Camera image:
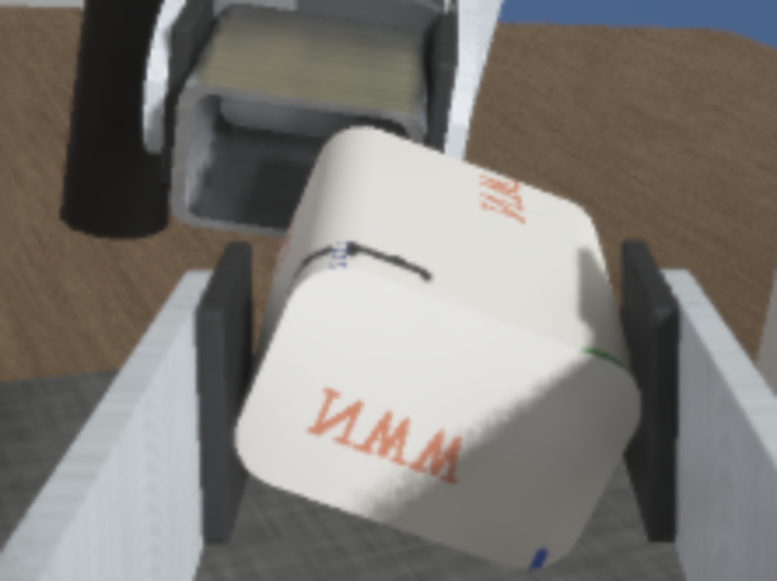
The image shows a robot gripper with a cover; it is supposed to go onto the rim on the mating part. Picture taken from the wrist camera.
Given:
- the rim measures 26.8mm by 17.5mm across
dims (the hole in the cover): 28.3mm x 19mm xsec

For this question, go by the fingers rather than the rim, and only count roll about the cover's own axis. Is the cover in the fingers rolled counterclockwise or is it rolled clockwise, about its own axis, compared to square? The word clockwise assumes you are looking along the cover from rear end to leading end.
Clockwise
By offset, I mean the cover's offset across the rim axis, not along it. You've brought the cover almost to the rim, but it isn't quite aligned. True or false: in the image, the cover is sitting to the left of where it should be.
False
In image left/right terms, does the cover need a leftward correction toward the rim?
Yes
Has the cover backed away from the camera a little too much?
Yes
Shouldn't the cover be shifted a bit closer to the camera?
Yes
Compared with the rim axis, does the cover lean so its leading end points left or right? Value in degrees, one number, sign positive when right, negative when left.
0
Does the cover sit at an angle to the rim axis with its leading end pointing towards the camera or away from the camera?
Away
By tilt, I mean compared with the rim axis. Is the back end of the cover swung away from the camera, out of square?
No
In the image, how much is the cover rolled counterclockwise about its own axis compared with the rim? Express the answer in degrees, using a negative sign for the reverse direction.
-14
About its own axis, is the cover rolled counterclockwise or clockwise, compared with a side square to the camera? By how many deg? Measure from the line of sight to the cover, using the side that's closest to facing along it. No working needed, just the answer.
23° clockwise
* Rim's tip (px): x=295, y=170
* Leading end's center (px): x=435, y=252
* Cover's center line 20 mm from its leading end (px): x=436, y=354
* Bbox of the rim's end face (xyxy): [167, 80, 427, 255]
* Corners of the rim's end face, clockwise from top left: x=179, y=80, x=427, y=115, x=405, y=255, x=167, y=222
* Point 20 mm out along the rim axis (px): x=270, y=272
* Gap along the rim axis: 0.4 cm
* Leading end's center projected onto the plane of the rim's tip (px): x=436, y=233
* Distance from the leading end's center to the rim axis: 1.7 cm
